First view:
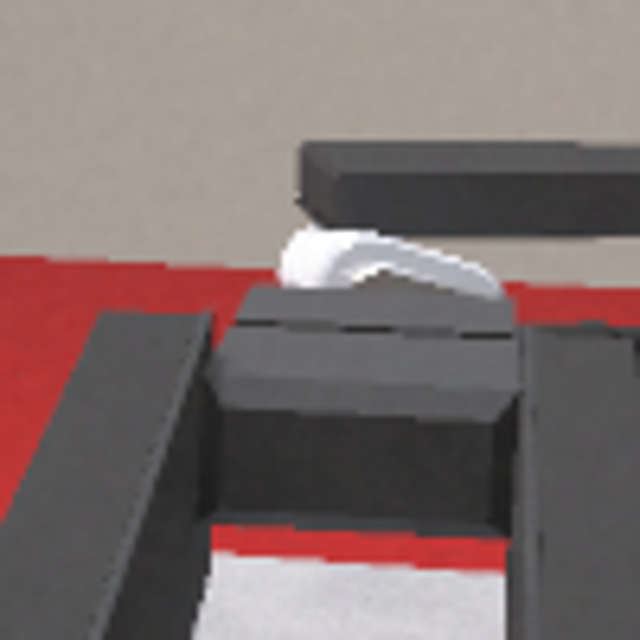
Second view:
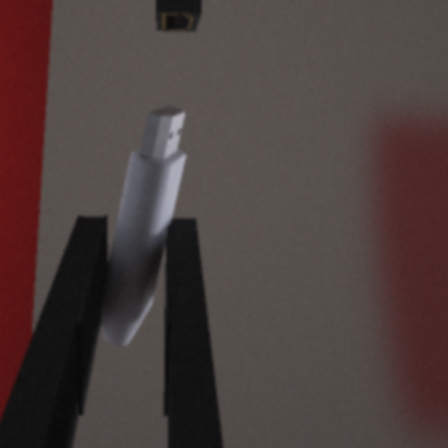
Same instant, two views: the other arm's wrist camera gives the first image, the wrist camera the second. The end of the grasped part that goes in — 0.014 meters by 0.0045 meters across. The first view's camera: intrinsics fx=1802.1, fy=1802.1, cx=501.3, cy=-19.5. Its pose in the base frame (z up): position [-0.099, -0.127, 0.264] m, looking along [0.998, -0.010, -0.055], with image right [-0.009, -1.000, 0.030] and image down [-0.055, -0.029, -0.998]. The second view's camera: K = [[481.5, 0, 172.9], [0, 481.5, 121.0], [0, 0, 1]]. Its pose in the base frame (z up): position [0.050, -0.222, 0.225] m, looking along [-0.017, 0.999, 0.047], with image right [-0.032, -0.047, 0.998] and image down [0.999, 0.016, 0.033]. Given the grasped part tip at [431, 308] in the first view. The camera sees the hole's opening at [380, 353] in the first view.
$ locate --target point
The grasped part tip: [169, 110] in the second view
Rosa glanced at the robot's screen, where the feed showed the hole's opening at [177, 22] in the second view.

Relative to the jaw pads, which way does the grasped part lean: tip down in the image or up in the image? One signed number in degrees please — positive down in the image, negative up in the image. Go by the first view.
-11
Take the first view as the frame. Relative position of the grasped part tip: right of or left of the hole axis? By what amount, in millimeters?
Right, 3 mm
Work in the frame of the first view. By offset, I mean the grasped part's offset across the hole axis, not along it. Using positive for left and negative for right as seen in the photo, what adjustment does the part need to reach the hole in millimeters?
+3 mm
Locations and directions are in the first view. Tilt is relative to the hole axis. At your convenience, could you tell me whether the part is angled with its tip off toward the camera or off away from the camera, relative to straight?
Toward
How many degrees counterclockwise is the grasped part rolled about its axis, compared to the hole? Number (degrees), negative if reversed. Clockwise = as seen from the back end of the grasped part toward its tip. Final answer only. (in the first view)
15
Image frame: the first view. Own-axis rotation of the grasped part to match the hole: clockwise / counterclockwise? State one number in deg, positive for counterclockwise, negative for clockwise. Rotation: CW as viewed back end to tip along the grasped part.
-15
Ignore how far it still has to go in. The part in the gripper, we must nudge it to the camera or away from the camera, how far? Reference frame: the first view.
To the camera, 1 mm.
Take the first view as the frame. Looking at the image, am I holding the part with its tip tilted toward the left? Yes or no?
No
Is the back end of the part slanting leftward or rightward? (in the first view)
It slants leftward.
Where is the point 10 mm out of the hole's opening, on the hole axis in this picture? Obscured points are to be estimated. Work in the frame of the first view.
[388, 318]
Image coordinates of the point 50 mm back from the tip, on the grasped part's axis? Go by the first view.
[352, 279]
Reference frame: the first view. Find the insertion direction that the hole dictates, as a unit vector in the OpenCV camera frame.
[0.01, 0.06, -1.00]
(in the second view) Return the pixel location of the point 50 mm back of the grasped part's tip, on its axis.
[121, 328]
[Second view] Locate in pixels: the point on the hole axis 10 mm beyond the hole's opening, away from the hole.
[176, 69]
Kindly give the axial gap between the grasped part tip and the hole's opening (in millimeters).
19 mm
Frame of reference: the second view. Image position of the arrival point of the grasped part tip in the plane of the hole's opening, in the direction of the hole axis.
[171, 19]
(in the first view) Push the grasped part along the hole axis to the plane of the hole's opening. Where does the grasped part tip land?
[423, 373]
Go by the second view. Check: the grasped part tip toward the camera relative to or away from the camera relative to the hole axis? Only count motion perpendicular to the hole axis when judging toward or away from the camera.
Toward
